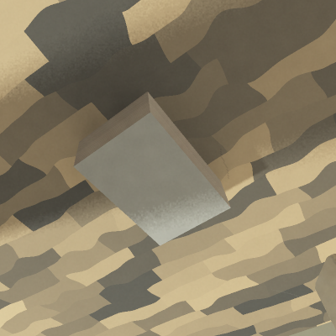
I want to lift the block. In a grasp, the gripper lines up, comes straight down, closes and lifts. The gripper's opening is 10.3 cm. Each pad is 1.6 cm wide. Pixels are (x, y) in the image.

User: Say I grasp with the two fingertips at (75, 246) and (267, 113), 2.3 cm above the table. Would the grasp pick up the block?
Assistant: No.
